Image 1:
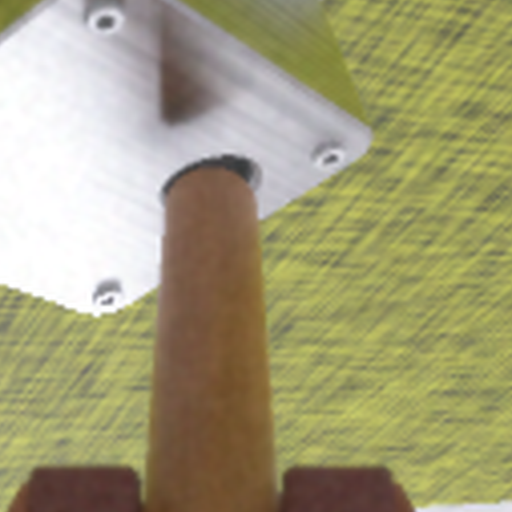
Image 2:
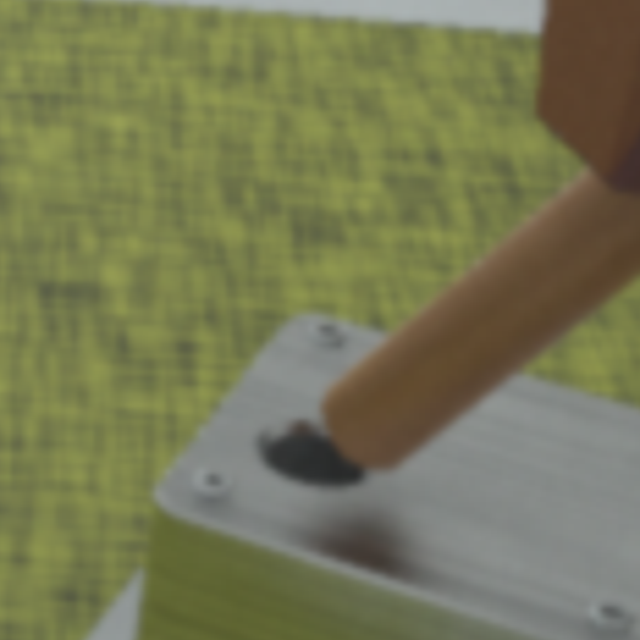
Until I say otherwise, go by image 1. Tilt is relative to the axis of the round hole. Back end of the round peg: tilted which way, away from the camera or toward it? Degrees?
Toward the camera, 32.7°
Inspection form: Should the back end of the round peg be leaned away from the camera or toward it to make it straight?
The back end should be leaned 32.7° away from the camera.
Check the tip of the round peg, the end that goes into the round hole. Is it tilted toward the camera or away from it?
Away from it
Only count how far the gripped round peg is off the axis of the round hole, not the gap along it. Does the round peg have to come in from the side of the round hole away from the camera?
No
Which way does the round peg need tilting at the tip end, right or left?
Left
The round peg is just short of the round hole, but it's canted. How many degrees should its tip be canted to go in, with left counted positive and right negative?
+7.1°
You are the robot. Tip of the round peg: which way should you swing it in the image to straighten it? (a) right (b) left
b
